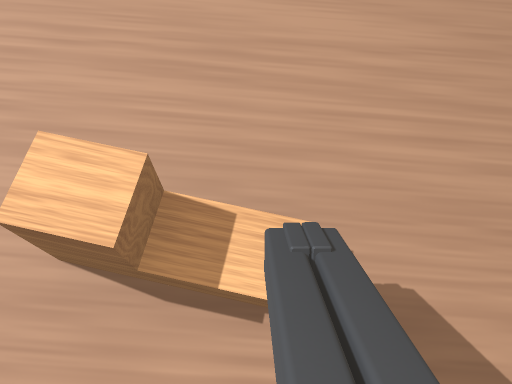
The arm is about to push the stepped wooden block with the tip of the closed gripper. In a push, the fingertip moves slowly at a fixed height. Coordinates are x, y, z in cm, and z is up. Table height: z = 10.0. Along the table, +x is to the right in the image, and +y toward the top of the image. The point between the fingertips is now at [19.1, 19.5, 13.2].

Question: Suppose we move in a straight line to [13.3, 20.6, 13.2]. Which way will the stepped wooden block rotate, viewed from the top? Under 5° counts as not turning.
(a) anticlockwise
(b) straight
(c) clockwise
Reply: b
